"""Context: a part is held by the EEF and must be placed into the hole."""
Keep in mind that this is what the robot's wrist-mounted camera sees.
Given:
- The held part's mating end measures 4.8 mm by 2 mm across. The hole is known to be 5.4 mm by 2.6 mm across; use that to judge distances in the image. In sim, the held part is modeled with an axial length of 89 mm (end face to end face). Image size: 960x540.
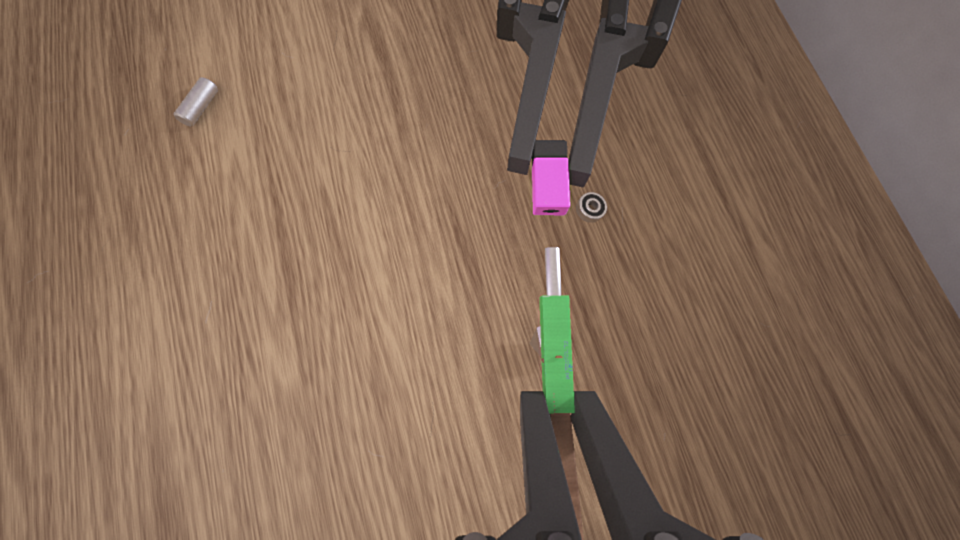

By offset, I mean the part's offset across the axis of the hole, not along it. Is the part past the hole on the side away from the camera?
Yes
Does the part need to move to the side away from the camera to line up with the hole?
No
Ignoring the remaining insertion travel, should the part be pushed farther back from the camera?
No.
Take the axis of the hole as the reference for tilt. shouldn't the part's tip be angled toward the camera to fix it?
no
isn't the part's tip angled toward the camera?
yes
